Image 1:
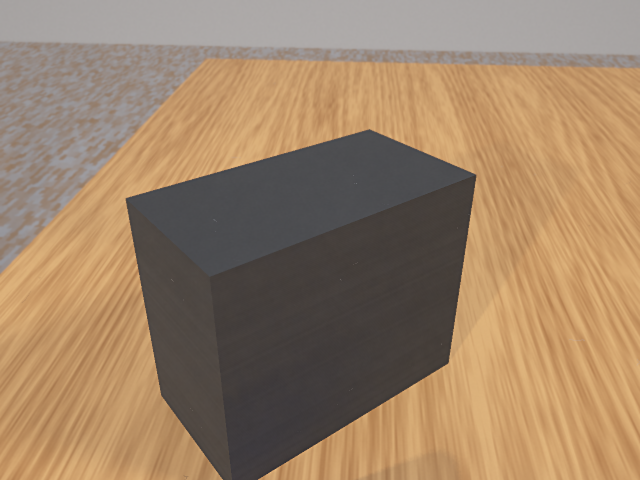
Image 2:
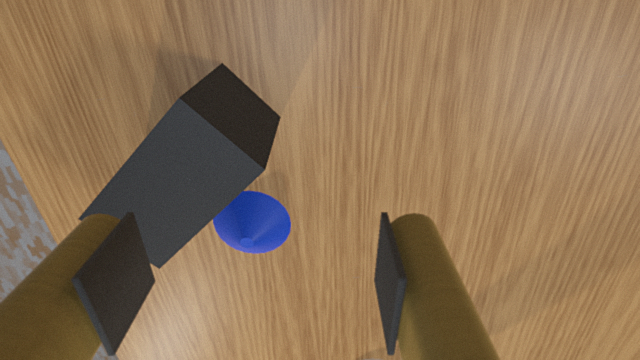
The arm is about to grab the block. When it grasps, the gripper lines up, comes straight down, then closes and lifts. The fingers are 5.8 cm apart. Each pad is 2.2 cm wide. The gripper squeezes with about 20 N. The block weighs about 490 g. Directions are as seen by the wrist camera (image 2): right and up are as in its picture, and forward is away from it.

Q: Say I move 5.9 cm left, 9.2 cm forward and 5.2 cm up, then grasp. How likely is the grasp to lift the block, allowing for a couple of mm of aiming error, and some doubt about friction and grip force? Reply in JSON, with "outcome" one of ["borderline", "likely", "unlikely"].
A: {"outcome": "unlikely"}

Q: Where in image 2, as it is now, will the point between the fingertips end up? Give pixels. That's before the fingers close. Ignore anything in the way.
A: [178, 113]
